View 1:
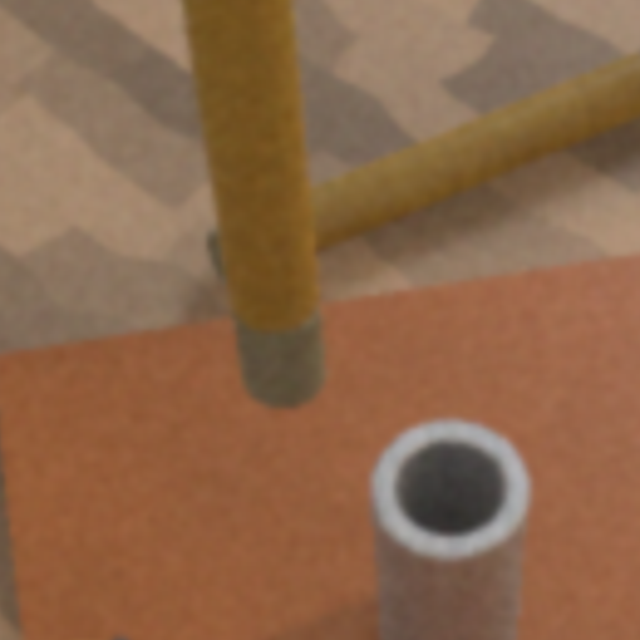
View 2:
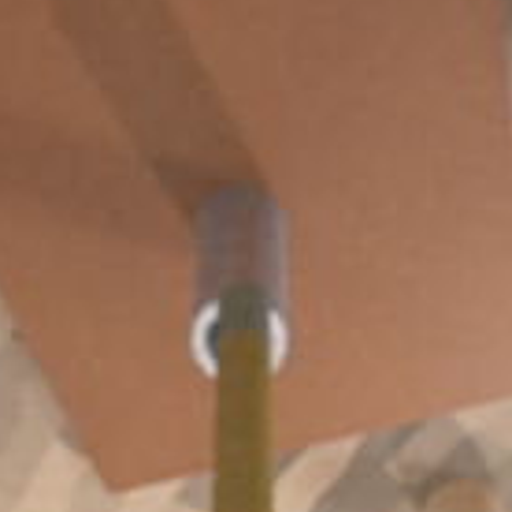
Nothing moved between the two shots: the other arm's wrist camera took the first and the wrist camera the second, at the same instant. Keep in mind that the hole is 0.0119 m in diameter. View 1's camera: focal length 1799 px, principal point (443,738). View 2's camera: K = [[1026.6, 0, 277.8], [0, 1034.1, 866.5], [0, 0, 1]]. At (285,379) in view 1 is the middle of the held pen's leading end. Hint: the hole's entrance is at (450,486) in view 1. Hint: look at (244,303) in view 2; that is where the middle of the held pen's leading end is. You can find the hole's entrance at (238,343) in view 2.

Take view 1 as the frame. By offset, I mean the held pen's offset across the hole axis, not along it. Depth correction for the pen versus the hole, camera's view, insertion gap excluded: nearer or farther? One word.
nearer
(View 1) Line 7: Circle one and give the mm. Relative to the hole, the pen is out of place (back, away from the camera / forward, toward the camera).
Back, away from the camera, 4.6 mm
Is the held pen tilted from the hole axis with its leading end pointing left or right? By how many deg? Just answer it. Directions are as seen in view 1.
0 degrees
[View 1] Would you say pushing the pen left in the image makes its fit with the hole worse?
Yes
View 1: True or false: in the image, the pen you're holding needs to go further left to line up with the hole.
False
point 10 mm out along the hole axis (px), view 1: (450,434)
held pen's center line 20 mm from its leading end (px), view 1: (268,247)
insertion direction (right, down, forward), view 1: [0.00, 0.39, 0.92]
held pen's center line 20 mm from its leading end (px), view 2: (243,387)
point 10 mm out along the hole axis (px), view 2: (236,380)
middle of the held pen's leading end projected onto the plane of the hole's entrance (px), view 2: (246,247)
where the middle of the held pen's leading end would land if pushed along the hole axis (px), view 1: (295,458)
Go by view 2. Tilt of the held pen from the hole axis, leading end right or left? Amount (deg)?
1 degree left
